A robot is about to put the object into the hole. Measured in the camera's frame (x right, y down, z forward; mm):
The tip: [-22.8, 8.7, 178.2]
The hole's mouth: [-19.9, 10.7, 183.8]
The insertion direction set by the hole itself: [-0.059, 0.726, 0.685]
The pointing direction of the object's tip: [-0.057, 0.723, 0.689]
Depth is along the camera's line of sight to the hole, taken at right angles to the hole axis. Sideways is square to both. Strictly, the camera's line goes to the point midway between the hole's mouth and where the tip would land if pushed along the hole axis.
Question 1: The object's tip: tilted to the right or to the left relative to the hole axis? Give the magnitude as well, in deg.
0°
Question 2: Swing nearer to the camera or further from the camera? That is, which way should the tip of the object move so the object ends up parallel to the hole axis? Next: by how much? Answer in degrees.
0°
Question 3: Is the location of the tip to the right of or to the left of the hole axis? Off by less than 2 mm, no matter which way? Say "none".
left
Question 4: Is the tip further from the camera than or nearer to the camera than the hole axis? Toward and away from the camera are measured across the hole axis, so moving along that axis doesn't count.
nearer
